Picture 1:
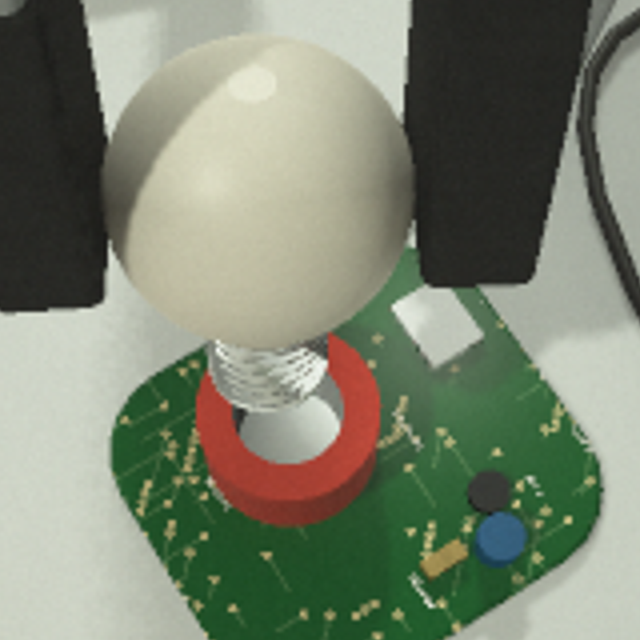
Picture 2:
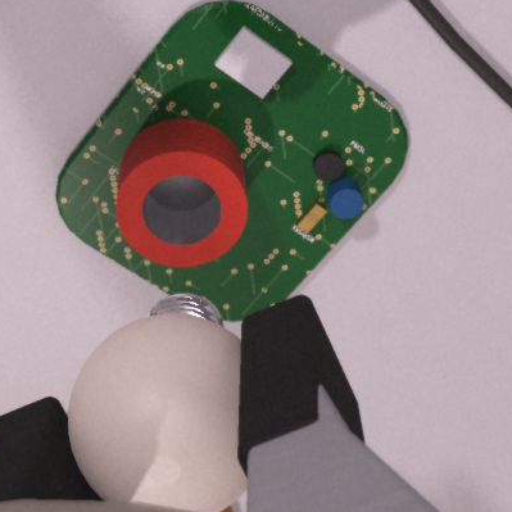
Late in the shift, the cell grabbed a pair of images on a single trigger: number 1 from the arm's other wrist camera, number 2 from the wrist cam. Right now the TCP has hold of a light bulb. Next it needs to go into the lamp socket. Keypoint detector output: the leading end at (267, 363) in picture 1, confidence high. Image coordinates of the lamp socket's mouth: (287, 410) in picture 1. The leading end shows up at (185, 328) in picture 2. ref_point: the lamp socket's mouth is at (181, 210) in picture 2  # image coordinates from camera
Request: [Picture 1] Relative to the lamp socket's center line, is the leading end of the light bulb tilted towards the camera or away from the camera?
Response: towards
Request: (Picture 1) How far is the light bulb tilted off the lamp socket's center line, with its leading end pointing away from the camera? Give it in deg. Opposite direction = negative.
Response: -11
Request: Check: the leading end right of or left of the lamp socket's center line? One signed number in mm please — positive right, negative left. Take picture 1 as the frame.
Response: -1.6
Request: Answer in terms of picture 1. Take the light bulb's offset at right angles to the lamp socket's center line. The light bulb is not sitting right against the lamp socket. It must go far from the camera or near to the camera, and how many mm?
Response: Far from the camera, by 4.2 mm.
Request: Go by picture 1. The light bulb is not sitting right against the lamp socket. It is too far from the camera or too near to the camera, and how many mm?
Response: Too near to the camera, by 4.2 mm.
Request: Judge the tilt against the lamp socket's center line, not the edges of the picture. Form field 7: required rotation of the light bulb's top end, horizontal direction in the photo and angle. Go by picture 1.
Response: Left, 2°
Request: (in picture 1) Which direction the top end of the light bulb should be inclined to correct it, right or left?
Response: It should be inclined to the left.
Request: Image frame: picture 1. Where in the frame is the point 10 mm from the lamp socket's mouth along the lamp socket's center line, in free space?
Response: (285, 382)
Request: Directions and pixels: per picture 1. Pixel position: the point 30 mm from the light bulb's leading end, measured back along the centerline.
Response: (257, 167)
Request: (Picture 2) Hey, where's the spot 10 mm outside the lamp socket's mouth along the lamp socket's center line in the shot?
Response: (181, 240)
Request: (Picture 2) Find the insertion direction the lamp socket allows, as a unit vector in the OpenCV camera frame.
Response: [-0.06, -0.45, 0.89]
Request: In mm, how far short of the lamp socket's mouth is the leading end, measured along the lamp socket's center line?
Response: 27.8 mm
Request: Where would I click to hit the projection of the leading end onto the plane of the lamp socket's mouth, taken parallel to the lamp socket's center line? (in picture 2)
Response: (184, 234)
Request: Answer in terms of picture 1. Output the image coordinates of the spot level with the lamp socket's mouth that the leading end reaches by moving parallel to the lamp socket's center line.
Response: (277, 445)
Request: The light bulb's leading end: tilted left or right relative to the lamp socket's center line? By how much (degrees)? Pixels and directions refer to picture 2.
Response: right, 4°
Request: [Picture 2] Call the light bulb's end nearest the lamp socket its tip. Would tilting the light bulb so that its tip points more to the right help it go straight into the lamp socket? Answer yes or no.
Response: no
